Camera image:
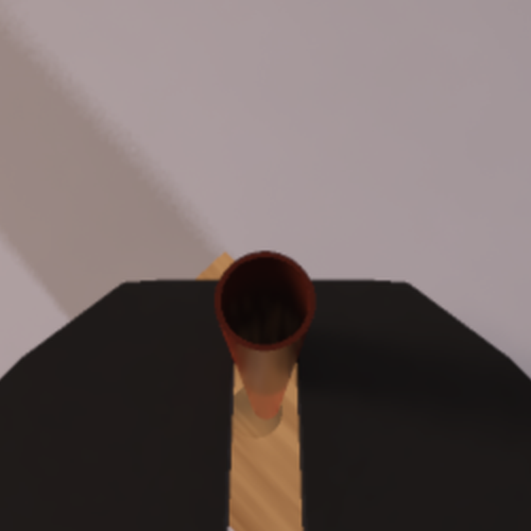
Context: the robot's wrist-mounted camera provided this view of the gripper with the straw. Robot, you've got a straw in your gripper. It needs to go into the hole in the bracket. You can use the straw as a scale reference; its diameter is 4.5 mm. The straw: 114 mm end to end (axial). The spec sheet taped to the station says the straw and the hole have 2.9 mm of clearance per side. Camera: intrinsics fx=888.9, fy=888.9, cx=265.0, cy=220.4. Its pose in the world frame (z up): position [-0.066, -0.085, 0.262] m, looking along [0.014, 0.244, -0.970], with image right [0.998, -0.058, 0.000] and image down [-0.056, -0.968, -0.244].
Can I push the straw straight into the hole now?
Yes. It's lined up and straight, so push it straight in.

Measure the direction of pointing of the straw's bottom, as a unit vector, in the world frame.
[0.00, 0.00, -1.00]

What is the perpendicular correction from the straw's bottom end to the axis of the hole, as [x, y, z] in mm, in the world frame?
[-1.9, 0.1, 0.0]

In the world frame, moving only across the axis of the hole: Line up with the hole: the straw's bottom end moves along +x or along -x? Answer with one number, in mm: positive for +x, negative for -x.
-1.9

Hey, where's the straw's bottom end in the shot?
(265, 405)

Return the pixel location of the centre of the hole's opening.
(255, 410)

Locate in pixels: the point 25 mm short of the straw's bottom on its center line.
(265, 398)

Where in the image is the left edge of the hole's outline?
(228, 410)

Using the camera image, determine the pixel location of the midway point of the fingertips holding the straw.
(265, 295)

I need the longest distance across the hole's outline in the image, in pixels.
55

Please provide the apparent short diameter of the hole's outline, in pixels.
54

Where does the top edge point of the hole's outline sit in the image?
(255, 383)

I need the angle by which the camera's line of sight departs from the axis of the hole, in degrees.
2

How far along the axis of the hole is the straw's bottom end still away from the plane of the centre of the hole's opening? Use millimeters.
Hard to tell when looking along the axis: about 15 to 33 mm. A side view would settle it.

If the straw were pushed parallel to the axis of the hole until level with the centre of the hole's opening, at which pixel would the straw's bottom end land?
(265, 410)

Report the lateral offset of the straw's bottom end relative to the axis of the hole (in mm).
1.9
